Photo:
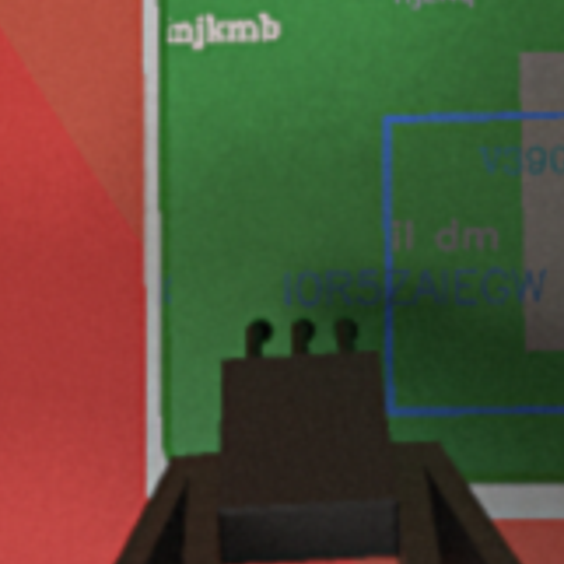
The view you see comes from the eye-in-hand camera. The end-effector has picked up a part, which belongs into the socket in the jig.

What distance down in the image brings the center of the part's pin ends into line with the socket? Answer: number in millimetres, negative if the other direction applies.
0.3
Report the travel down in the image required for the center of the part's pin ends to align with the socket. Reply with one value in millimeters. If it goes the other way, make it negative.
0.3
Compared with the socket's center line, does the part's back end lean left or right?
right
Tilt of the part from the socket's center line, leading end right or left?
left
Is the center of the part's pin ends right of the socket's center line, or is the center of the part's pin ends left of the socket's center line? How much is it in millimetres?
right, 1.1 mm
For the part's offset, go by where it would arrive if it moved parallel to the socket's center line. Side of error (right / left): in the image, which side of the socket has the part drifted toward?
Right
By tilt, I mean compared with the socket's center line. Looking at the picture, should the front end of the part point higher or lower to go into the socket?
lower
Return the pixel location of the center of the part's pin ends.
[299, 328]
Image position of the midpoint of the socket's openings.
[303, 330]
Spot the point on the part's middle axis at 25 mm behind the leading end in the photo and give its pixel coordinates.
[308, 505]
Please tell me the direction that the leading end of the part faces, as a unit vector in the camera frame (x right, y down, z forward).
[-0.05, -0.41, 0.91]
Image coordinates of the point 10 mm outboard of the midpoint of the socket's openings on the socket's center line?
[281, 333]
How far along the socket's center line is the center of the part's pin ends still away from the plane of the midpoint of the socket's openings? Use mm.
Hard to tell from nearly end-on: roughly 0 to 14 mm. A side view would help.
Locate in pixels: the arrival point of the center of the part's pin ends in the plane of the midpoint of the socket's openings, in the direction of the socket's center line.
[316, 326]
